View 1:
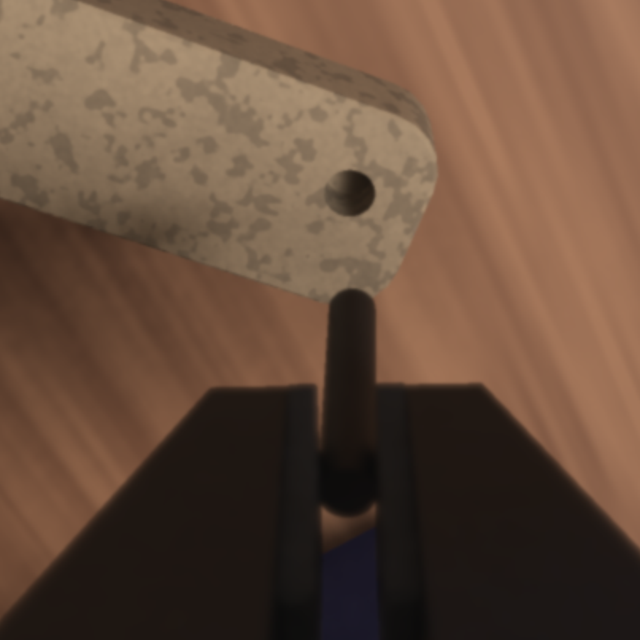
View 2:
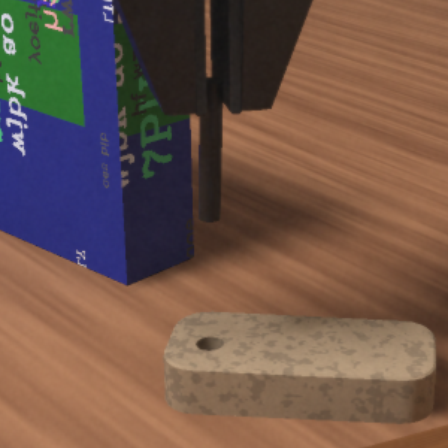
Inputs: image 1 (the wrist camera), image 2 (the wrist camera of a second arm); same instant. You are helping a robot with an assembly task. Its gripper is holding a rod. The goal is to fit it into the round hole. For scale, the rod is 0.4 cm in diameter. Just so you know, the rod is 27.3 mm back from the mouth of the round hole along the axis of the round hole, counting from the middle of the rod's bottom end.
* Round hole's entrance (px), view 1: (349, 193)
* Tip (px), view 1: (352, 309)
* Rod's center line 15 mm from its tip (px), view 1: (349, 404)
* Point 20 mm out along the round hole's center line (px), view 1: (351, 286)
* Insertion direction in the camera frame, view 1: [-0.01, -0.51, 0.86]
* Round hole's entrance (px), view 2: (210, 343)
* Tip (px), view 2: (209, 217)
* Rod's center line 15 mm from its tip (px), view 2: (210, 140)
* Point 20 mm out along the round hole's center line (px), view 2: (208, 249)
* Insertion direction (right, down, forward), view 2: [-0.06, 0.92, 0.39]
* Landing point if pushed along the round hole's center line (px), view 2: (212, 348)
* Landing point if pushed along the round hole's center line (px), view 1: (349, 177)
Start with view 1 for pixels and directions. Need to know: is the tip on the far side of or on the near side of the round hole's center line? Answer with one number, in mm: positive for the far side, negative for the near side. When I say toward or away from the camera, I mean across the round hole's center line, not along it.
-1.9
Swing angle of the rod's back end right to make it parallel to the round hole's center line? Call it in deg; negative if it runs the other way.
1
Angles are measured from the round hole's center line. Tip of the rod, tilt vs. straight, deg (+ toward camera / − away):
-2°
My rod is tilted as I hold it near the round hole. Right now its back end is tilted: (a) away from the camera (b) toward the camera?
b
